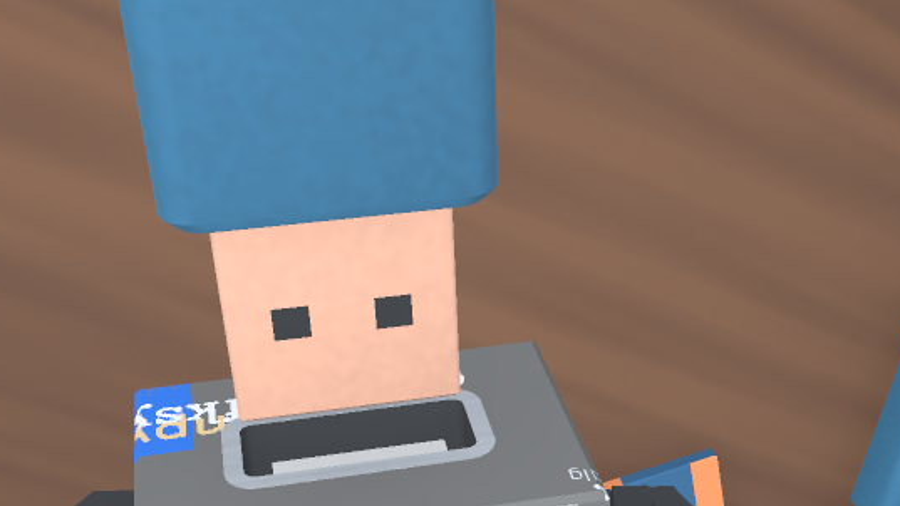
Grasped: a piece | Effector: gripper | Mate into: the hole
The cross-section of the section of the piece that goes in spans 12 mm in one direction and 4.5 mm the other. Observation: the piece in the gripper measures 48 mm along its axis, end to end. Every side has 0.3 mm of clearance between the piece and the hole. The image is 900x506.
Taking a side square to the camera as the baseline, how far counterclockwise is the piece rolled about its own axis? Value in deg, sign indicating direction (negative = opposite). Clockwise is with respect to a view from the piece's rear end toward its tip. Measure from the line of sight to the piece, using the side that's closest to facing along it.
+3
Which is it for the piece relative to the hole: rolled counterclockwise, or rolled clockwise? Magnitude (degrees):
0°
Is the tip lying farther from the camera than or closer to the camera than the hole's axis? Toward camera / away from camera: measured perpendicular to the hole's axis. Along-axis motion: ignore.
farther
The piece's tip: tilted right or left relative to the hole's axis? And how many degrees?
0°
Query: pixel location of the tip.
(347, 389)
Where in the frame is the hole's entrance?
(357, 436)
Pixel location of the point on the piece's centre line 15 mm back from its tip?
(320, 127)
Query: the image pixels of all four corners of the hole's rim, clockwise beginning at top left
(239, 426), (461, 397), (478, 447), (244, 479)
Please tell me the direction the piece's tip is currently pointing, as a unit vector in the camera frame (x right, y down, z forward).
[0.01, 0.81, 0.58]
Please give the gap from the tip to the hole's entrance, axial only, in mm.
2.2
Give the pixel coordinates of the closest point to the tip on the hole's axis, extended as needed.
(354, 403)
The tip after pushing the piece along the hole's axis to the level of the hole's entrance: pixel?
(351, 422)
